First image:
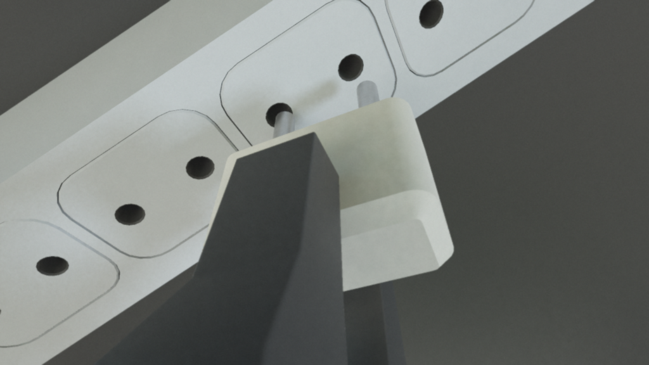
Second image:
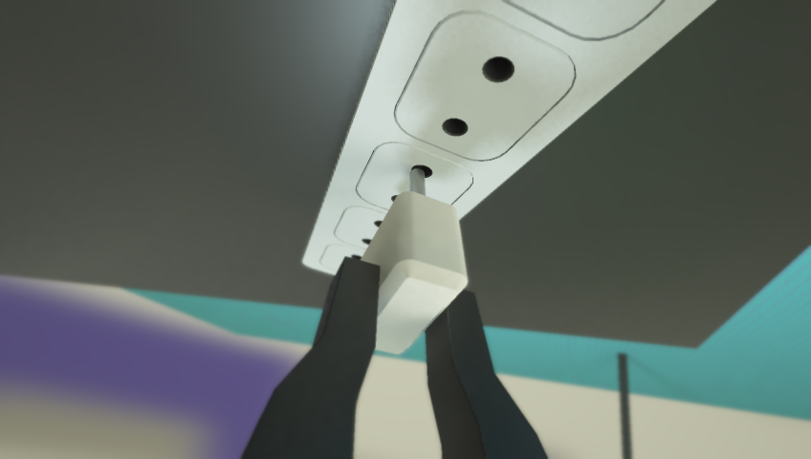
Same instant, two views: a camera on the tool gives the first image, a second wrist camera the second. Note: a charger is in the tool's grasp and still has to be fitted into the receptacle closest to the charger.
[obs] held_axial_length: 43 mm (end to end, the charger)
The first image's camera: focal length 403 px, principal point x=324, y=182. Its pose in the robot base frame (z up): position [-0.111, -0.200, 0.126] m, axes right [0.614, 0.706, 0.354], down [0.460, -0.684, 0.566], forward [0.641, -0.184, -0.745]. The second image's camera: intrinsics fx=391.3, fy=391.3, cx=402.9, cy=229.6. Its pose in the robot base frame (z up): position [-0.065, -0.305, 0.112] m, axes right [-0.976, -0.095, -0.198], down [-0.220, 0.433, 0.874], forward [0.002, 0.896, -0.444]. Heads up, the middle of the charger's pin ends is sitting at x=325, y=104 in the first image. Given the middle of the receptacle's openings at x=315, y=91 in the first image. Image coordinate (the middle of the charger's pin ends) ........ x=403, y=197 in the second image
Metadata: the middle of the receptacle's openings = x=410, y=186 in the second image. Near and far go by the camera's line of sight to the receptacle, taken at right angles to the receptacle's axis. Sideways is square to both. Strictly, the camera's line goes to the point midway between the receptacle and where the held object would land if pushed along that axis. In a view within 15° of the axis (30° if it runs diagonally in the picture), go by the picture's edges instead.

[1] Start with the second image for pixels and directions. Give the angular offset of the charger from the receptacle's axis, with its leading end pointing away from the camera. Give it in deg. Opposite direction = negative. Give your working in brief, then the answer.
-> If it were straight, the charger would be seen about 59° from end-on
It's seen about 40° from end-on
Its back end leans 59 - 40 = 19° nearer to the camera, so its leading end points further from the camera
Answer: +19
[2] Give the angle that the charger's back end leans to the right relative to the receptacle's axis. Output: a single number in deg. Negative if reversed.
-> +9
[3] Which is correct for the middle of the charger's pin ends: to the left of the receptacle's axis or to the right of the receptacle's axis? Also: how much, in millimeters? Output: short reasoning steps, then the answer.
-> Leading end at x=403, y=197, receptacle at x=410, y=186
Gap along the axis ≈ 4.2 mm
Pushed straight in, it lands at x=405, y=185
Its miss has a component of 4.6 px to the left
Scale that way ≈ 3.27 px/mm
Offset = 4.6 / 3.27 = 1.4 mm
Answer: Left, 1.4 mm
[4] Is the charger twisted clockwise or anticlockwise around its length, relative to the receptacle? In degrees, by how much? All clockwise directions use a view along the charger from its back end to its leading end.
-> Clockwise, 3°
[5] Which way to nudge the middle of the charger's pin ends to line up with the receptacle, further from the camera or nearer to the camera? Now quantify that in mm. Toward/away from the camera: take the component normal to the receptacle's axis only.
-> Further, 0.2 mm
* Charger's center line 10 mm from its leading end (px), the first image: x=325, y=131
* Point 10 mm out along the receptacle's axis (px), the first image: x=331, y=111
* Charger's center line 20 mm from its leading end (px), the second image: x=403, y=245
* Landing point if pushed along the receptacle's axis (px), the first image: x=318, y=96
